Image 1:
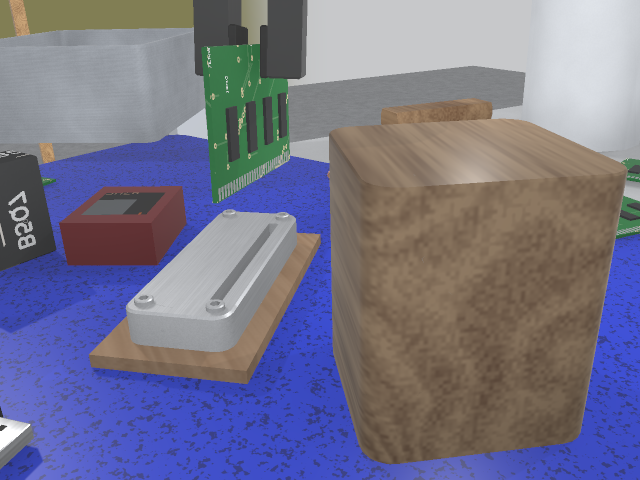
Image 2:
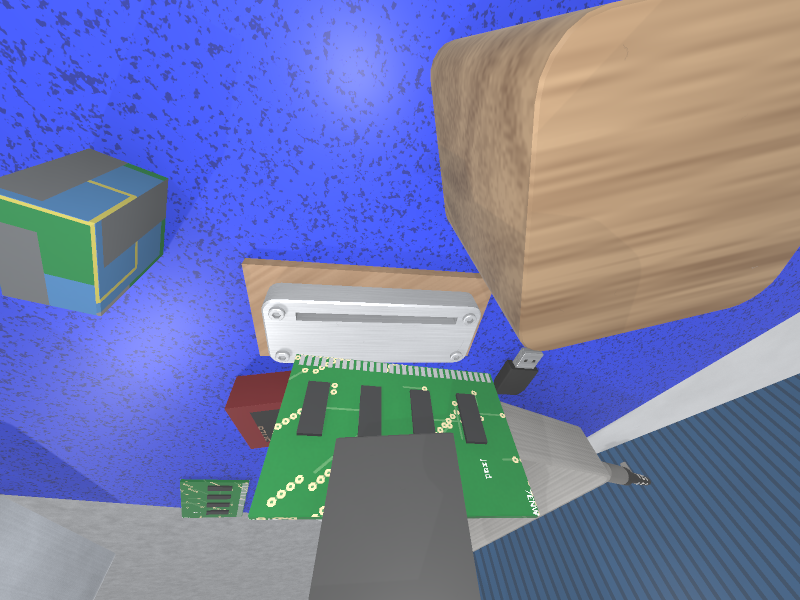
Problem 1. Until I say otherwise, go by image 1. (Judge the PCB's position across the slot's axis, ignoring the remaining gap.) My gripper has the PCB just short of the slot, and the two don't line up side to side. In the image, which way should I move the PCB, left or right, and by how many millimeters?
Left, 4.5 mm

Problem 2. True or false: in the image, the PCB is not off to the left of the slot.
True

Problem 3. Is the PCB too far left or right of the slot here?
right

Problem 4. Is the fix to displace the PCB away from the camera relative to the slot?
Yes

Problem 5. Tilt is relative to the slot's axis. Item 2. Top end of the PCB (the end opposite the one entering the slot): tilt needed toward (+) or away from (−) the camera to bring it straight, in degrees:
4°

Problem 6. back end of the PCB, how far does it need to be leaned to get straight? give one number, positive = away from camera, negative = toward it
-4°
